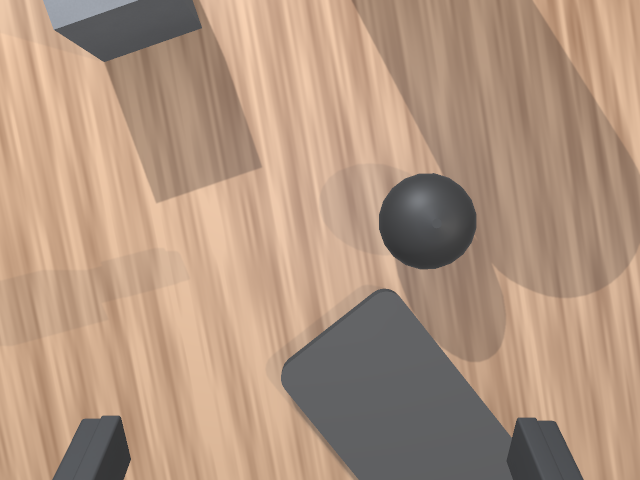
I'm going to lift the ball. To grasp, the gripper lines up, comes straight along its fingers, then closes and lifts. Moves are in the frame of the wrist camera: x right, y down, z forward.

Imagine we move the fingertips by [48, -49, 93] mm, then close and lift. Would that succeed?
No.

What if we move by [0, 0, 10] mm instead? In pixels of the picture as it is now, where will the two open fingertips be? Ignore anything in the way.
[140, 423] and [497, 425]

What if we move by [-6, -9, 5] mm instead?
[112, 394] and [482, 396]
